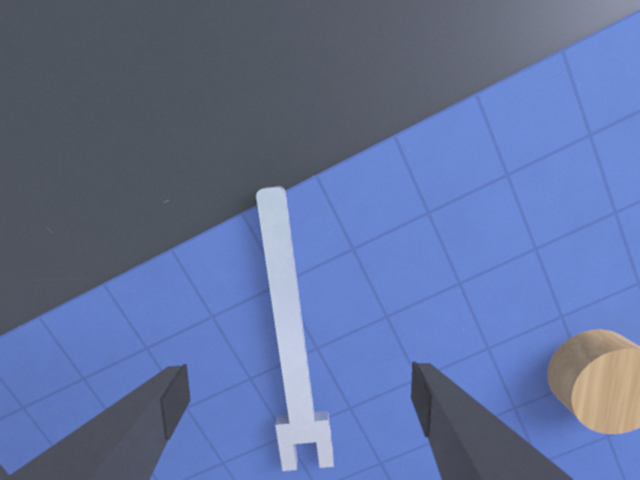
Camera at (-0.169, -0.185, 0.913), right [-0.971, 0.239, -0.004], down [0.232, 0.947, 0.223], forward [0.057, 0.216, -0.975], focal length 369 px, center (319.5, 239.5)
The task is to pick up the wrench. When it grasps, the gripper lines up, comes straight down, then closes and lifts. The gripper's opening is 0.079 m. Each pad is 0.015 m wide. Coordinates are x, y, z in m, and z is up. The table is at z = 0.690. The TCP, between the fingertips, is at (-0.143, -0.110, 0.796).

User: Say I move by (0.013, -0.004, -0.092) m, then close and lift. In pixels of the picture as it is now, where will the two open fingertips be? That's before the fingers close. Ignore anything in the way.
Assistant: (220, 289) and (352, 287)

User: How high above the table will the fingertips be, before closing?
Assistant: 0.014 m

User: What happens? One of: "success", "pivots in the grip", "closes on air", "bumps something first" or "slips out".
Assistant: closes on air
